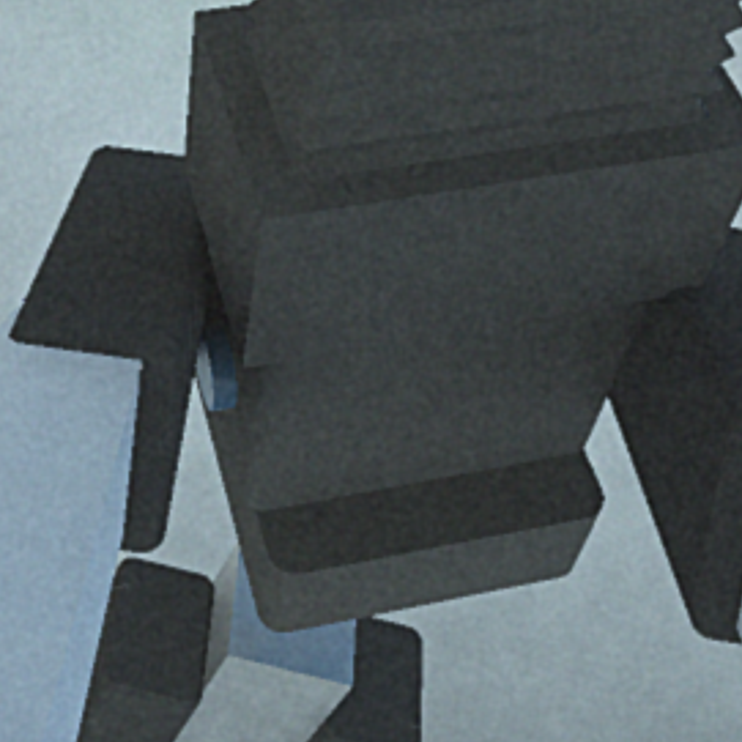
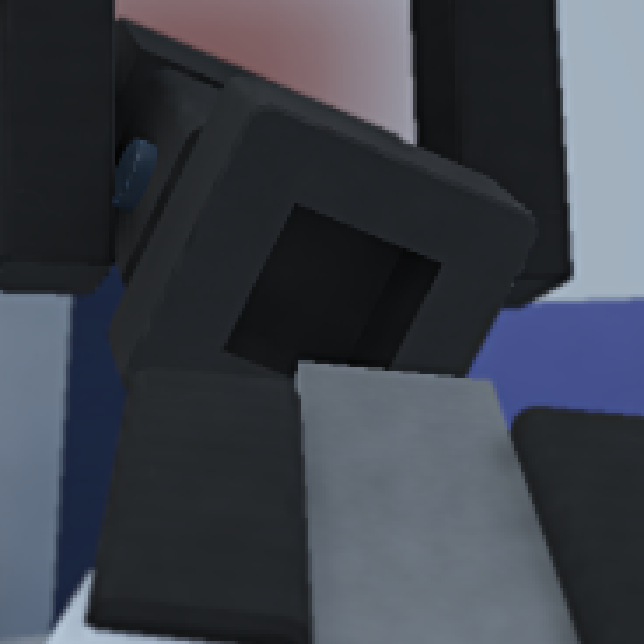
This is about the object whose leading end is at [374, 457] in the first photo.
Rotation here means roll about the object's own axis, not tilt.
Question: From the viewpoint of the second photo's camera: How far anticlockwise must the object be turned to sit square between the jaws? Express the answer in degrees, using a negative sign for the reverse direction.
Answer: 20
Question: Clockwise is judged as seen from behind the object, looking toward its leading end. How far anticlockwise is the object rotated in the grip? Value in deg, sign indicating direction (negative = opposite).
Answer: 20
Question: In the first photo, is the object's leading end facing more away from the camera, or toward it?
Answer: away
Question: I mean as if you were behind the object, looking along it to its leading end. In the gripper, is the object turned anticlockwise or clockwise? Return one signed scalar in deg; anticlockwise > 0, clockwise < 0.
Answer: 20
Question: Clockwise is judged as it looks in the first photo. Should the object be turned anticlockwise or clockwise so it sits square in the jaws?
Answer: clockwise
